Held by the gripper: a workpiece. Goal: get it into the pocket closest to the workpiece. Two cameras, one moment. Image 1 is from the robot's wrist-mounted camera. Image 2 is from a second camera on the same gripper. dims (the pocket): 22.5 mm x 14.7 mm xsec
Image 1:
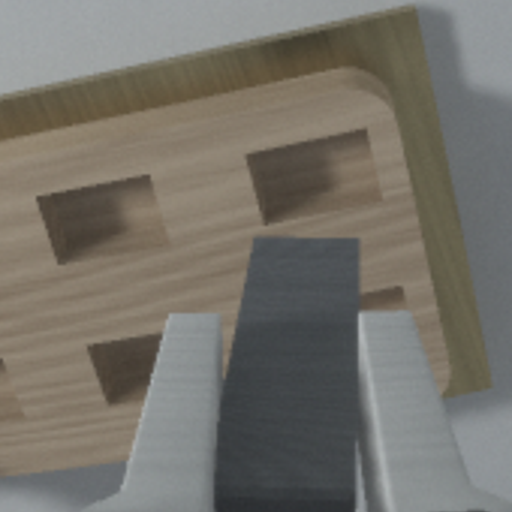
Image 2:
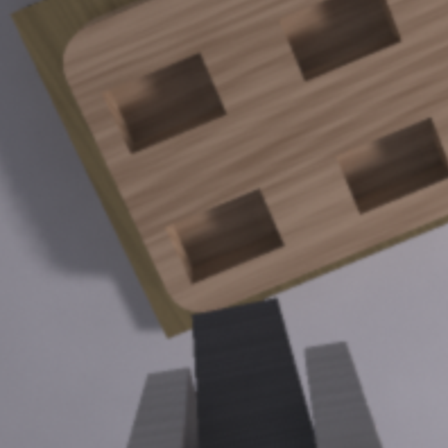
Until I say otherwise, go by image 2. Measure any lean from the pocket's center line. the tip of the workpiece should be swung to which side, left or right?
right
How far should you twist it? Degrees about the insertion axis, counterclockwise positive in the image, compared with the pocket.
+13
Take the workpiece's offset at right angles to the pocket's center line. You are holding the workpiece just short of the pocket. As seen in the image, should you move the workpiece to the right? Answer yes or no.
No
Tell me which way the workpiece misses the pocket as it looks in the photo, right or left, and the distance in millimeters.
Right, 1.6 millimeters
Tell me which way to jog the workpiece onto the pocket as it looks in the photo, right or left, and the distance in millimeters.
Left, 1.6 millimeters
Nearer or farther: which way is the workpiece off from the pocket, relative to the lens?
Farther
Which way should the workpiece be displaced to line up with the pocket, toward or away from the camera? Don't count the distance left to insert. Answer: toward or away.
toward
